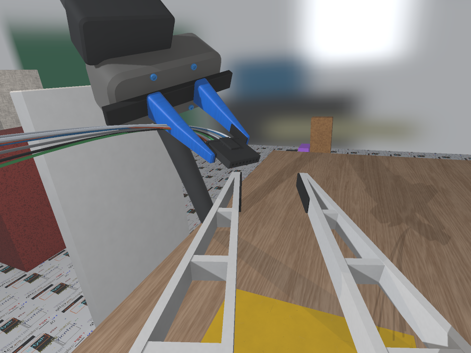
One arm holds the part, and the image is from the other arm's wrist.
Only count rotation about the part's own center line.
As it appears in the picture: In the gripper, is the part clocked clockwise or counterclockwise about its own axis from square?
Clockwise
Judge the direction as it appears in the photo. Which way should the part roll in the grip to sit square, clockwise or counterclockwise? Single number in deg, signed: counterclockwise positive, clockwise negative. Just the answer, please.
14
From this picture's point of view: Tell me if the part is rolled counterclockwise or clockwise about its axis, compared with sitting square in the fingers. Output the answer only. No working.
Clockwise
